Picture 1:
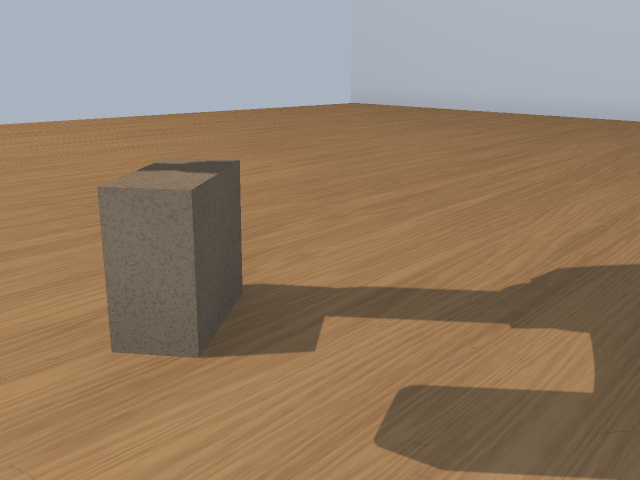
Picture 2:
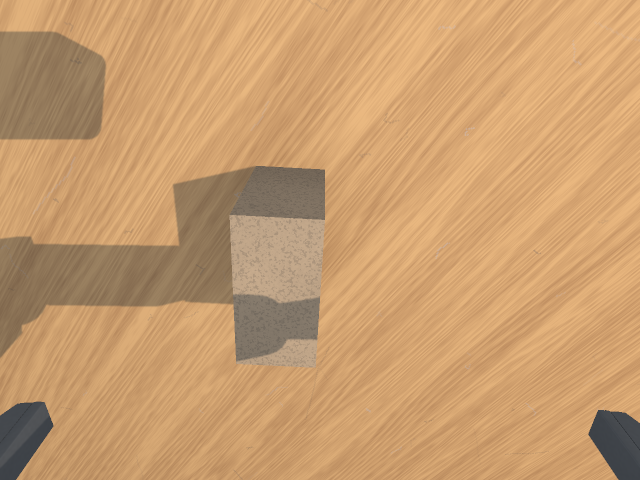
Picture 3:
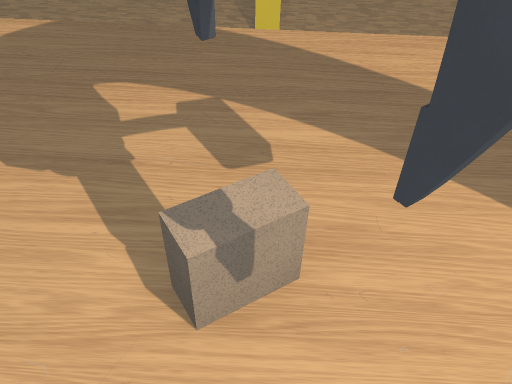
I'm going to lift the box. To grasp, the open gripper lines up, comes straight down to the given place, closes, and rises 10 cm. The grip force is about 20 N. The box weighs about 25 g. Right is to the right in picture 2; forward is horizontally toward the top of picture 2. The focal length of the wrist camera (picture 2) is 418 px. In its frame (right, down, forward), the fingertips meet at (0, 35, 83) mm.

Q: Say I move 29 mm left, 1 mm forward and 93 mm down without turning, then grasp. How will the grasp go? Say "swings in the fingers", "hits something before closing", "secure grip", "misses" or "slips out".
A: secure grip
